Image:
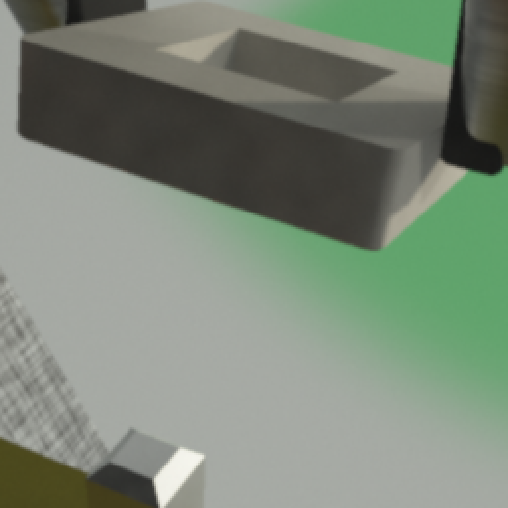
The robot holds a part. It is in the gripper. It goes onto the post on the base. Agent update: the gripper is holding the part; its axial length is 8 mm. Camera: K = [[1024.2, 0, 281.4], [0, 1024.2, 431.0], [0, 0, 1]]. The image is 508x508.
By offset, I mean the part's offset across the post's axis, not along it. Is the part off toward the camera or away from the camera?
away from the camera
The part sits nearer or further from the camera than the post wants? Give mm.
Further, 1 mm.
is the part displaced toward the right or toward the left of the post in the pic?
toward the right
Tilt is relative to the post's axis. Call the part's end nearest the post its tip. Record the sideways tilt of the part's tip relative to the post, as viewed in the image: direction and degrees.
Left, 7.2°
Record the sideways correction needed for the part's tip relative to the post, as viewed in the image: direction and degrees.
Right, 7.2°
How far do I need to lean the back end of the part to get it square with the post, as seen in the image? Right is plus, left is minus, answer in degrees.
-7.2°
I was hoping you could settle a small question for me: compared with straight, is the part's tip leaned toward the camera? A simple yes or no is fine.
Yes
